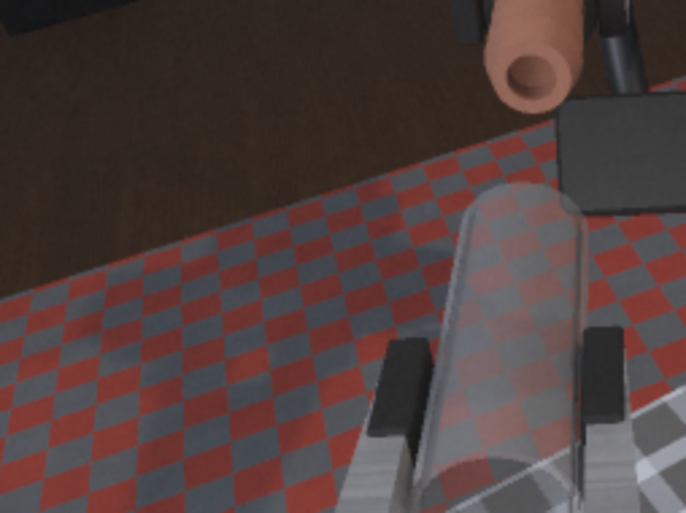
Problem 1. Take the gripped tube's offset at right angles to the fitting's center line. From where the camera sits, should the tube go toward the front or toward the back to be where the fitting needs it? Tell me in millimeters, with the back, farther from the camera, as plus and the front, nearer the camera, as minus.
-11.9 mm
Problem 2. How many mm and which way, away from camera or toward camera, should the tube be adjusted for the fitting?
11.9 mm toward the camera.
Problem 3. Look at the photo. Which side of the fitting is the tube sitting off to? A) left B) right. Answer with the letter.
B
